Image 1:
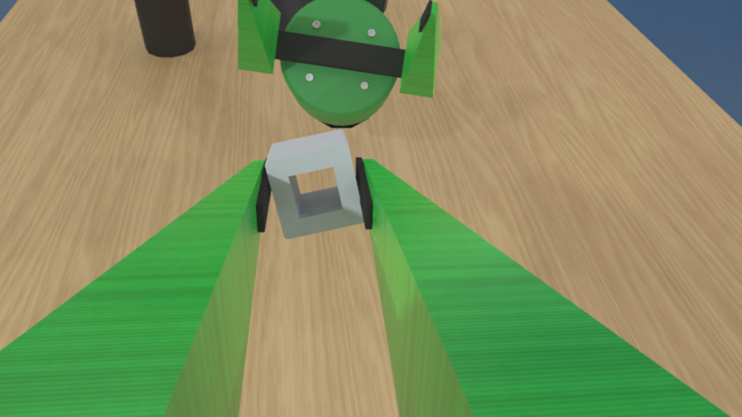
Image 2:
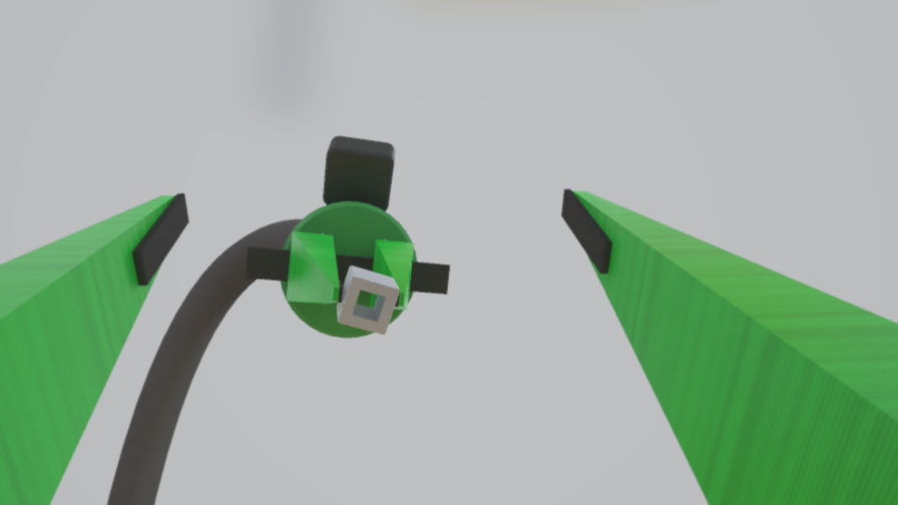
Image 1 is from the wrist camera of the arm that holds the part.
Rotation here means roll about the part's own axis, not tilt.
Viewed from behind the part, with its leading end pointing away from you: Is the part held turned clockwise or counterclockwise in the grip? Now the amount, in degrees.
counterclockwise, 12°

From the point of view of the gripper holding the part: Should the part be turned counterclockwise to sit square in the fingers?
no

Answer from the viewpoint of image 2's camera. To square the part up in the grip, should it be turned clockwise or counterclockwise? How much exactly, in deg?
counterclockwise, 12°

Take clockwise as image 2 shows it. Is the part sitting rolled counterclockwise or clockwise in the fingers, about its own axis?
clockwise
